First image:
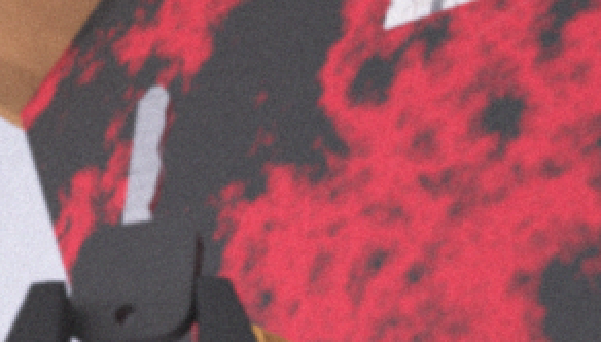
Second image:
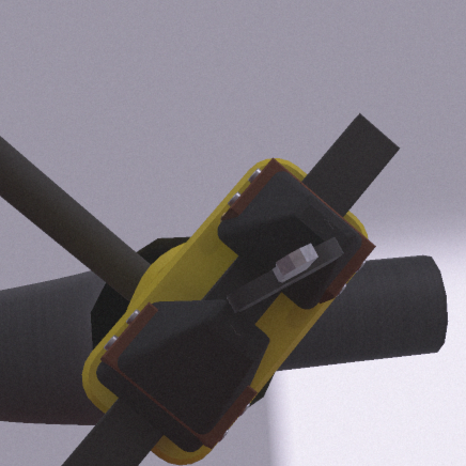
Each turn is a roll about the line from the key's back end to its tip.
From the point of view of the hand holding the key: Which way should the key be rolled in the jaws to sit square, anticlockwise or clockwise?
Clockwise
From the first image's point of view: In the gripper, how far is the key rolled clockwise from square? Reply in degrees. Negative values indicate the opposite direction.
-22
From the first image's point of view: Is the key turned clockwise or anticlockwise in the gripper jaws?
Anticlockwise
